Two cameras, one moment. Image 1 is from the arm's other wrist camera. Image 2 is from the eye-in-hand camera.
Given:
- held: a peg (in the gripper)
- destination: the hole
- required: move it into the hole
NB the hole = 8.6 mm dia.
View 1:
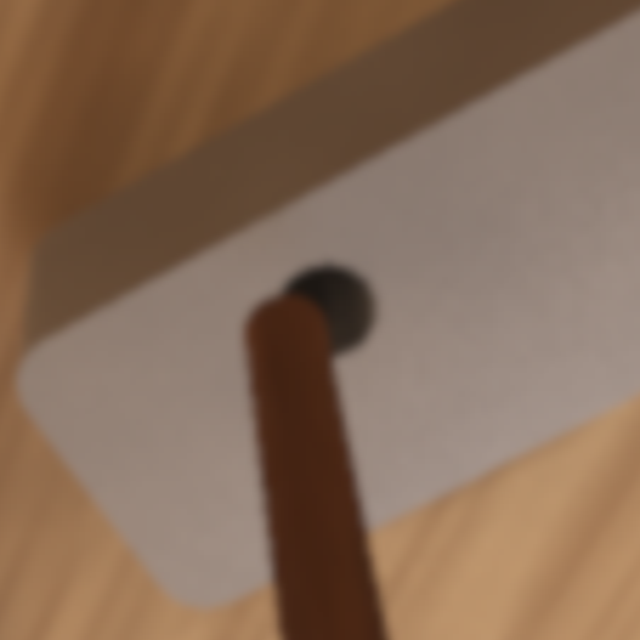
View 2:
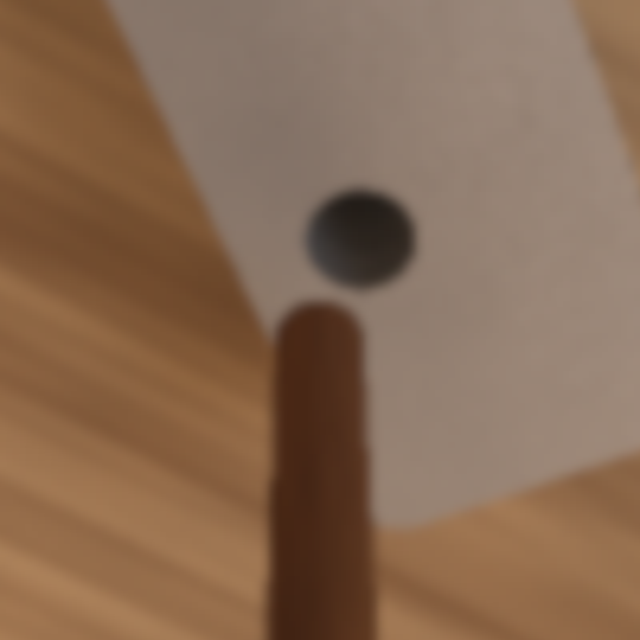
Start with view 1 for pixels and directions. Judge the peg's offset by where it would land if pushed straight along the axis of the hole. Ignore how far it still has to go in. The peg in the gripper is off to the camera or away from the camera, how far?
To the camera, 3.3 mm.

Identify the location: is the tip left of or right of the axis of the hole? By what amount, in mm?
left, 3.5 mm

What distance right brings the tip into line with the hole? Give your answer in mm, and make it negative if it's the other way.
3.5

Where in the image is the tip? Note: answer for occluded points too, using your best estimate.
(284, 327)

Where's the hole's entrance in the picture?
(325, 312)

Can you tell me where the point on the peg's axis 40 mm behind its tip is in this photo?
(330, 619)

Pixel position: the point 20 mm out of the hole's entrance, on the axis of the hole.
(349, 430)

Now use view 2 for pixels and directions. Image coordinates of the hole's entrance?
(360, 240)

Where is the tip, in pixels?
(319, 333)

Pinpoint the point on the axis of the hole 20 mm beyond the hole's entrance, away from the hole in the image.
(367, 369)

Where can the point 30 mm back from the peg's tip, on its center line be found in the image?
(321, 568)

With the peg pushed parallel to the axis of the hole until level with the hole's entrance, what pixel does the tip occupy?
(319, 282)

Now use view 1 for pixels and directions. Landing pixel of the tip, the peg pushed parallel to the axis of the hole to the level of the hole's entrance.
(277, 283)

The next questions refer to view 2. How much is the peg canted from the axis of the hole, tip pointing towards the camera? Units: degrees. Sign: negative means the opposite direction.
0

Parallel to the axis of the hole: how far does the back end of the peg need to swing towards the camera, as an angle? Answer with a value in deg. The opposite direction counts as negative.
0
